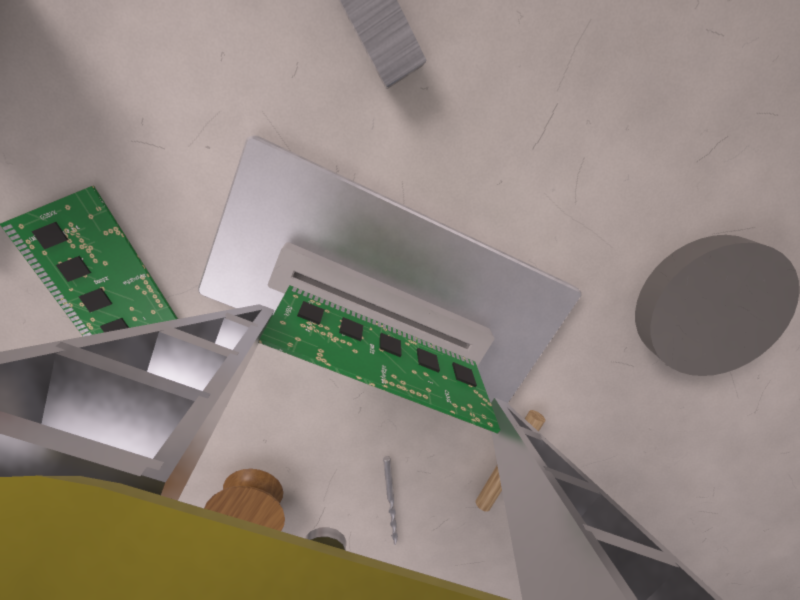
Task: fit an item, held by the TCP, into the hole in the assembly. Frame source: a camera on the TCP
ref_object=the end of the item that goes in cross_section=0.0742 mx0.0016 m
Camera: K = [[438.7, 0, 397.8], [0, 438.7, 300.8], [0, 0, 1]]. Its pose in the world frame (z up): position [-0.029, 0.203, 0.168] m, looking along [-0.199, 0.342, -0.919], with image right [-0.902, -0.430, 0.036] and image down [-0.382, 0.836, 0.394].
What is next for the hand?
It's lined up and straight, so push it straight in.

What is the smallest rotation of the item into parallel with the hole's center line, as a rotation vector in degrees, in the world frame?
[0, 0, 0]

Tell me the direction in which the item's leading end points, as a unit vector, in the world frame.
[-0.01, 0.00, -1.00]
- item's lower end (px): (385, 326)
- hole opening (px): (385, 312)
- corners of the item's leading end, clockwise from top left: (293, 286), (471, 359), (469, 363), (292, 290)
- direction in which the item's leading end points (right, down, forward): [-0.03, -0.39, 0.92]
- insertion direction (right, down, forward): [-0.04, -0.39, 0.92]
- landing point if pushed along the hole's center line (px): (385, 313)
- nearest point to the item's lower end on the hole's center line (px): (385, 326)
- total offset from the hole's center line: 0.0 cm
